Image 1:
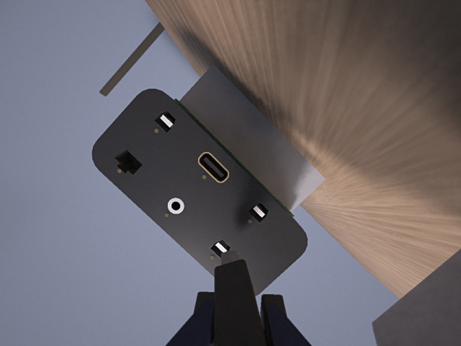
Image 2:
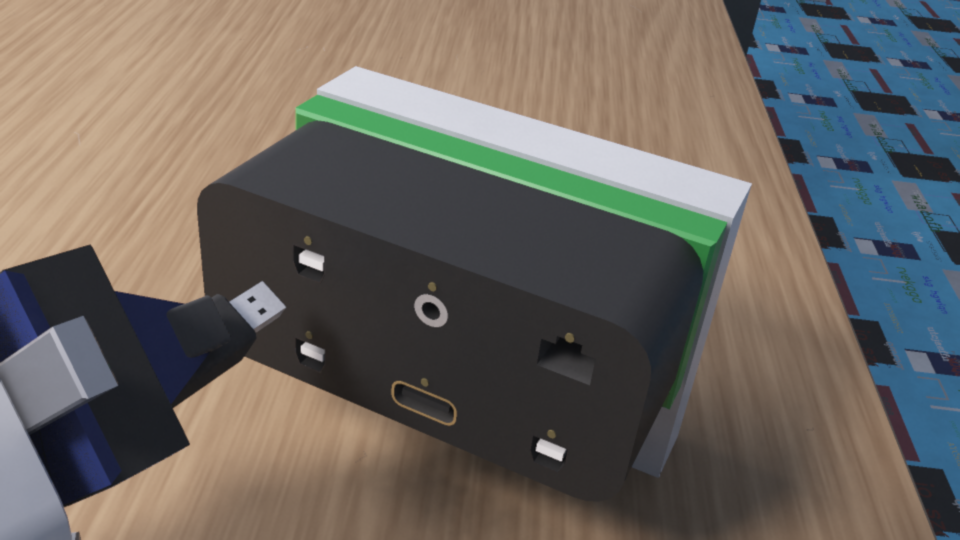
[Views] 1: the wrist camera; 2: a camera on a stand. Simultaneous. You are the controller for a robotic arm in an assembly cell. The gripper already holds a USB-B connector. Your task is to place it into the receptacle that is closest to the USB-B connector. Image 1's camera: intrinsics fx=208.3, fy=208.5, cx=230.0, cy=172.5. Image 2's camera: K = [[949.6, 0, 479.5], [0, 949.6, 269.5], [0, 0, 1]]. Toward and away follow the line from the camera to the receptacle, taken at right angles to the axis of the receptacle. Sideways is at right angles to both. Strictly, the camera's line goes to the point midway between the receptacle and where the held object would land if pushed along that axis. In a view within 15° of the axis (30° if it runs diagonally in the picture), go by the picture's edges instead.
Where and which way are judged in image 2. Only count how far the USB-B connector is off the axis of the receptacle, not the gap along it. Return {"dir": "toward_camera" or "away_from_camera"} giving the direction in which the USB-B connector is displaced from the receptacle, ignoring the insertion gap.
{"dir": "away_from_camera"}
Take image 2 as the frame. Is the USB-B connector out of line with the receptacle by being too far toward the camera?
No
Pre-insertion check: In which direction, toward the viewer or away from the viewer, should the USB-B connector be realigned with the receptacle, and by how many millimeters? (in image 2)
Toward the viewer, 5 mm
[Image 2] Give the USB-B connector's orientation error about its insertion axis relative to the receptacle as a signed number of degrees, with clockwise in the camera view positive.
29°
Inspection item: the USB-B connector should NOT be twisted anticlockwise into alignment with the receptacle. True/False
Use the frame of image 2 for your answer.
False
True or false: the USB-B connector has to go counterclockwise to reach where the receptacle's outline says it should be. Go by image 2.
True.
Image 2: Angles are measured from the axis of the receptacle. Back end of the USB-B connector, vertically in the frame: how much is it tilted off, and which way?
5°, up
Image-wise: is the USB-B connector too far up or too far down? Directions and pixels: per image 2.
Too far down
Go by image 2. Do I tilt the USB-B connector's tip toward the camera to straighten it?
No.
